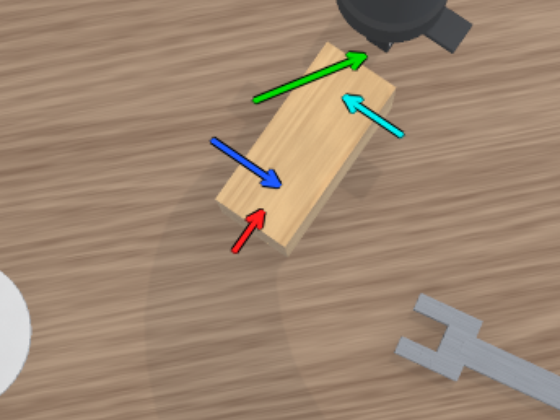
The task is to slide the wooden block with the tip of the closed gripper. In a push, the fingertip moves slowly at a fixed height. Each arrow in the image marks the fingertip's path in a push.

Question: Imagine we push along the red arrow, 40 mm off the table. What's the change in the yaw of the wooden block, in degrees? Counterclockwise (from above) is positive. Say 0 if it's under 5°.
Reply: 0
